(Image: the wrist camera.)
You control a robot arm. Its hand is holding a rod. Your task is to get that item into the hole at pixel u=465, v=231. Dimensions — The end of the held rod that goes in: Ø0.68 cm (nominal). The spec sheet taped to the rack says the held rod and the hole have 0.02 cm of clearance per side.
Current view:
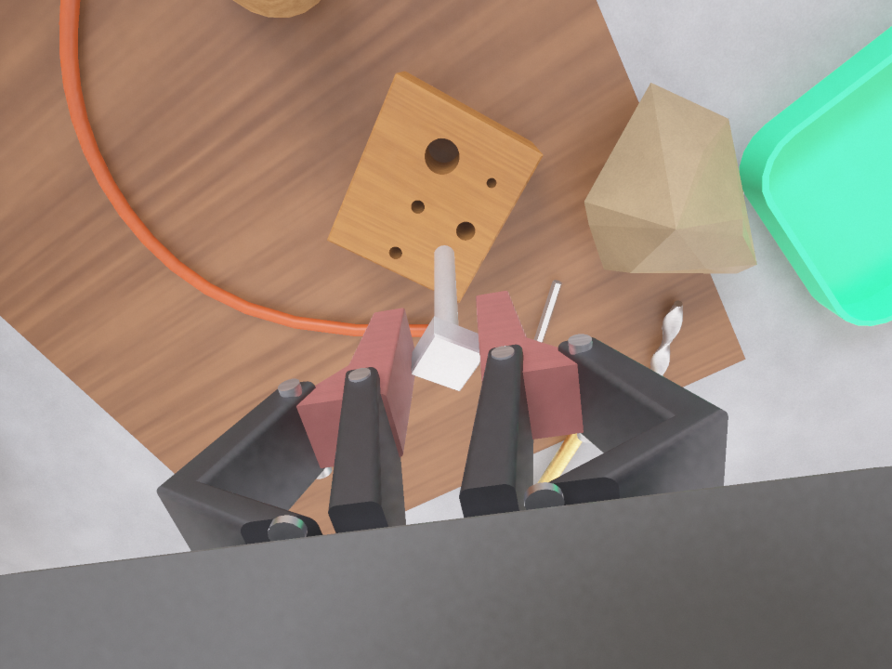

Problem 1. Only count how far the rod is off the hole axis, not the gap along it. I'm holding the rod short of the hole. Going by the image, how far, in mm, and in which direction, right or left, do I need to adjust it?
7.4 mm, right

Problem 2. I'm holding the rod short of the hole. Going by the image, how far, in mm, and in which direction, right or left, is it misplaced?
7.4 mm, left

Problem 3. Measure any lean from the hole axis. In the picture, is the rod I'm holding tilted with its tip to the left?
Yes

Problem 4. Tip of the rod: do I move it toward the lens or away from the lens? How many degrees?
Away from the lens, 11°

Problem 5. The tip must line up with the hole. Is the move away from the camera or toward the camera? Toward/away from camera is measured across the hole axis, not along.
toward

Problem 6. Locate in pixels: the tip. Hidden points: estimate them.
[444, 254]

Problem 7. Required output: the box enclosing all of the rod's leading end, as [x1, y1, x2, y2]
[434, 245, 454, 263]

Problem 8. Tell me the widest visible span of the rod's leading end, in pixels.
20

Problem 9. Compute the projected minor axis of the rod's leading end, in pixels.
18

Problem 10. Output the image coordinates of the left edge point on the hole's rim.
[456, 230]

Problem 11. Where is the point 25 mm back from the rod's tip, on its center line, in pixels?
[445, 296]

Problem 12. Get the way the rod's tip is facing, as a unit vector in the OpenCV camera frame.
[-0.02, -0.63, 0.78]

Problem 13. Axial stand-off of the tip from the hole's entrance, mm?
22.3 mm

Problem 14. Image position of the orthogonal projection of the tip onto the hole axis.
[466, 250]

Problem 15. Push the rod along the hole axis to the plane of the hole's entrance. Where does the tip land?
[445, 234]
